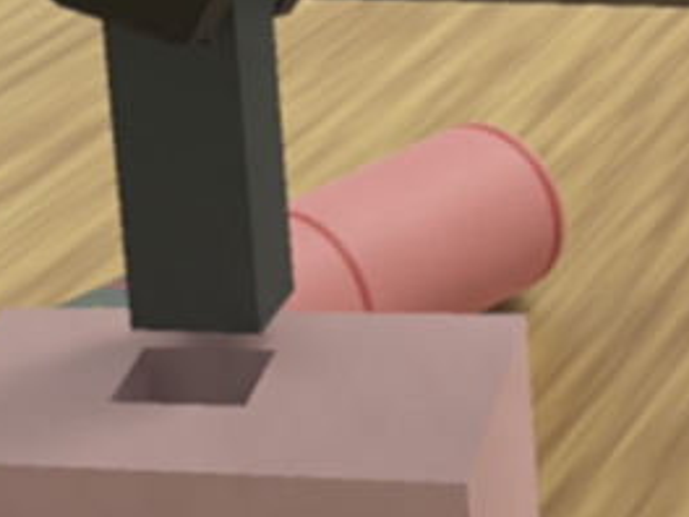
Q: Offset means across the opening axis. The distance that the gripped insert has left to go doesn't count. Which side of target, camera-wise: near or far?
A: Far.
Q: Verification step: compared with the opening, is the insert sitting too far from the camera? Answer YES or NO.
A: YES
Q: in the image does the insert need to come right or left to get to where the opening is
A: left
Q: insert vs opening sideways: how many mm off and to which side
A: 2 mm, right
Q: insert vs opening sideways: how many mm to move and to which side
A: 2 mm, left
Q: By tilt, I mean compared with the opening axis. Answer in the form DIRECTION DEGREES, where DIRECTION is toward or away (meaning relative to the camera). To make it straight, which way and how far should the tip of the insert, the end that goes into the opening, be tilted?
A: away 3
